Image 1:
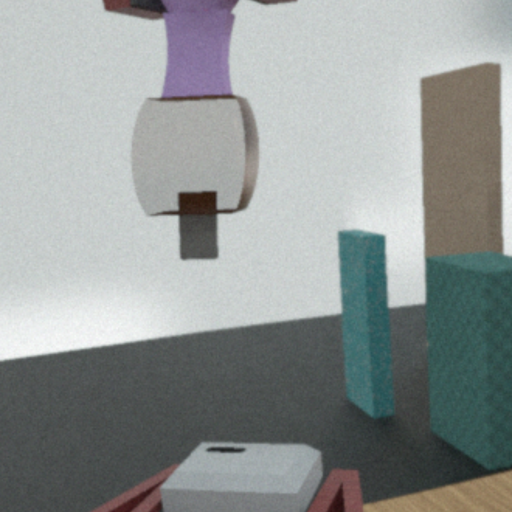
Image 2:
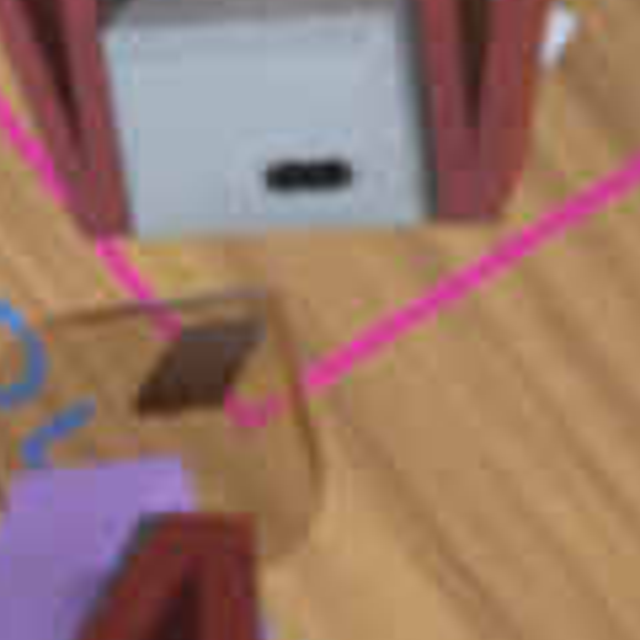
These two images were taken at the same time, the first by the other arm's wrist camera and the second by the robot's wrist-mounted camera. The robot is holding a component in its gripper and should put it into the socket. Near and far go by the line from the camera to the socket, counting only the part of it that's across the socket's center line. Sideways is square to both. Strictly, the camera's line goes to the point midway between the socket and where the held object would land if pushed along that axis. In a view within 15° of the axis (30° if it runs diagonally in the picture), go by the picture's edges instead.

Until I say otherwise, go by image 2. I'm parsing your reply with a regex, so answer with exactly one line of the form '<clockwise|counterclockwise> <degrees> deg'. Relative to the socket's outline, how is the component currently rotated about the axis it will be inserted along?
counterclockwise 6 deg
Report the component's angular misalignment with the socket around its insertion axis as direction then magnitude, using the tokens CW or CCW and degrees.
CCW 6
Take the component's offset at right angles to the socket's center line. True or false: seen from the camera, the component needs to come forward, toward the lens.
False
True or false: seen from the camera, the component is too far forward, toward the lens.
True
